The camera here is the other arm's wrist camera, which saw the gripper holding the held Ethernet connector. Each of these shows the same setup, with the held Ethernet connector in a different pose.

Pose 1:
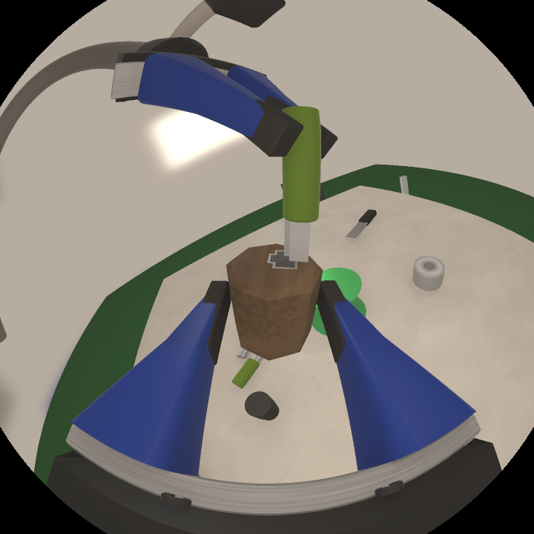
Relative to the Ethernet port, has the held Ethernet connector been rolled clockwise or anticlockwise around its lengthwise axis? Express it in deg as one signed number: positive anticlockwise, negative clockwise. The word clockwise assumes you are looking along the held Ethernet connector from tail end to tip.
-5
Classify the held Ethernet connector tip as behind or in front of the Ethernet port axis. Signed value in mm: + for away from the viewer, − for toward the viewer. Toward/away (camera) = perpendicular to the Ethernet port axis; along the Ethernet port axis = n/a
-0.9
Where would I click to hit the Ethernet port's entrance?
(285,258)

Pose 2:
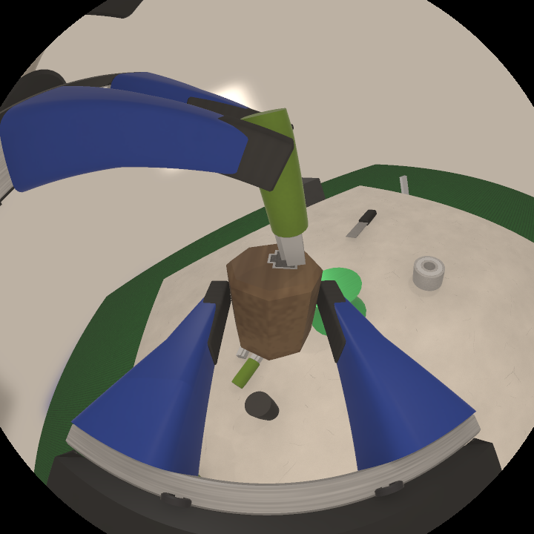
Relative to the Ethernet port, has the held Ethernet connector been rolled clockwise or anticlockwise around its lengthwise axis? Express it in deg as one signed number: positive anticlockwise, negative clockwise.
1
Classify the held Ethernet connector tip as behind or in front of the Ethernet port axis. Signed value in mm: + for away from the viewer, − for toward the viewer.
-0.1
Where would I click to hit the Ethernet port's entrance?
(285,258)

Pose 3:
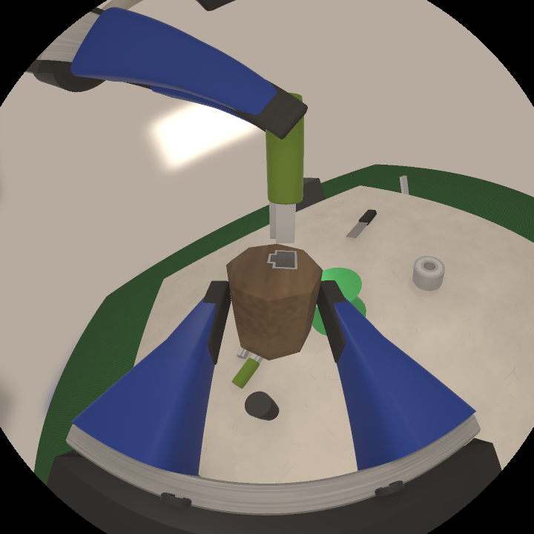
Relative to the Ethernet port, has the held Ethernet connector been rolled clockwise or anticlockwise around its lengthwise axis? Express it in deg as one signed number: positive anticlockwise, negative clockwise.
4
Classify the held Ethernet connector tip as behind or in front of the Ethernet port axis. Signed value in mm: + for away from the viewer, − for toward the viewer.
3.6
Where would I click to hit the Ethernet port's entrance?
(285,258)
